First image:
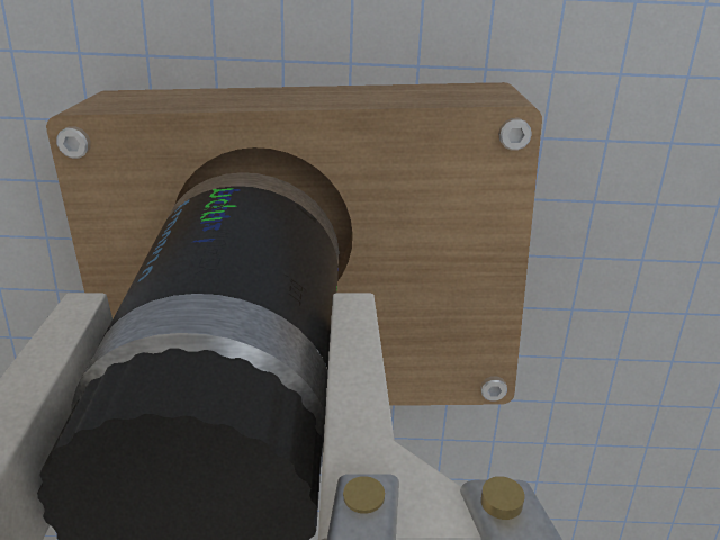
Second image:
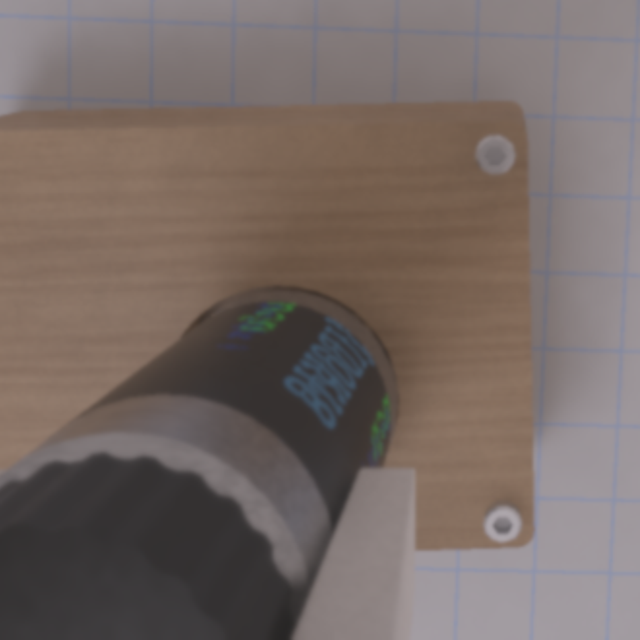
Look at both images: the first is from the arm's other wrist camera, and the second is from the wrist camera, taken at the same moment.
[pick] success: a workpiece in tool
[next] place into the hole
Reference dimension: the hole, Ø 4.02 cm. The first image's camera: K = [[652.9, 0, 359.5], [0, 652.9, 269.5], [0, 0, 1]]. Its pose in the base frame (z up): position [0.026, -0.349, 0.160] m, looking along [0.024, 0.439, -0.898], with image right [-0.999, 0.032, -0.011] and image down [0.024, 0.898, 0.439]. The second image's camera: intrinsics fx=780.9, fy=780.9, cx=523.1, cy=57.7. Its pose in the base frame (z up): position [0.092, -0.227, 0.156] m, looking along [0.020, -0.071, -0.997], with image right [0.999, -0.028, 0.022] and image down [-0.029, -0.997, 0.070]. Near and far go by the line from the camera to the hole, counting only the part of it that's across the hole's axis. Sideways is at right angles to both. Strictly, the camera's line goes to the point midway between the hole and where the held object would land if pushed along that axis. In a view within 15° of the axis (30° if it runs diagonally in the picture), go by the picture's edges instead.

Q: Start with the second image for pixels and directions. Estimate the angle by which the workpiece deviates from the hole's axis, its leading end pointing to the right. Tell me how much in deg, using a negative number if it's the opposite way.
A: 4
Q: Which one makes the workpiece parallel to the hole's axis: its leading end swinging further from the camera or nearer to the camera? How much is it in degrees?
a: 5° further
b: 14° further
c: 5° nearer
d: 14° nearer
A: c
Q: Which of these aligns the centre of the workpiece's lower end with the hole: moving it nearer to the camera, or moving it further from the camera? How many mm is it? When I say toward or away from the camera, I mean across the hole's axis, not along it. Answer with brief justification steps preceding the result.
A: The second image: leading end at [284, 402], hole at [280, 400]
The first image: leading end at [252, 248], hole at [262, 236]
Let g be the gap along the axis, d the offset away from the second image's camera, and s the offset to the right in the second image
s ≈ 0.7 mm
In the second image it looks 0.0 mm out along the axis: 0.51 g + 0.86 d = 0.0
In the first image it looks 3.3 mm out along the axis: 0.42 g - 0.9 d - 0.11 s = 3.3
Solving: g = 3.5 mm, d = -2.1 mm
So: 2.1 mm further
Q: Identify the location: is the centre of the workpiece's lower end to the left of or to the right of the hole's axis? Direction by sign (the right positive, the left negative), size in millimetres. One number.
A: 0.7
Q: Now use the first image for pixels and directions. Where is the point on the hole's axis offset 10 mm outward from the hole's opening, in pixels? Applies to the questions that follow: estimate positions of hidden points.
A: [255, 254]
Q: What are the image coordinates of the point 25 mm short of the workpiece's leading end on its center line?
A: [234, 316]
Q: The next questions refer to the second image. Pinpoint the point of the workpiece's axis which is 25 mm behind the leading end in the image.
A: [229, 478]
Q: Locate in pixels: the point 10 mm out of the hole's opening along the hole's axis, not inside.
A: [262, 433]
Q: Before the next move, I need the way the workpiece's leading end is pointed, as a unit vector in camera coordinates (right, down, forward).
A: [-0.01, 0.04, 1.00]
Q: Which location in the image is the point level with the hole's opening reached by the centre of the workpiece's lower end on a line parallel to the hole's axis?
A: [290, 392]
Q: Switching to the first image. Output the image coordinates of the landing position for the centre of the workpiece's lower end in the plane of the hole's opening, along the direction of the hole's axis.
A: [255, 242]
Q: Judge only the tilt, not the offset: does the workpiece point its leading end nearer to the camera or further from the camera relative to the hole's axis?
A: Nearer
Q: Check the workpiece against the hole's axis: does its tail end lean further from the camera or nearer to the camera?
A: Further
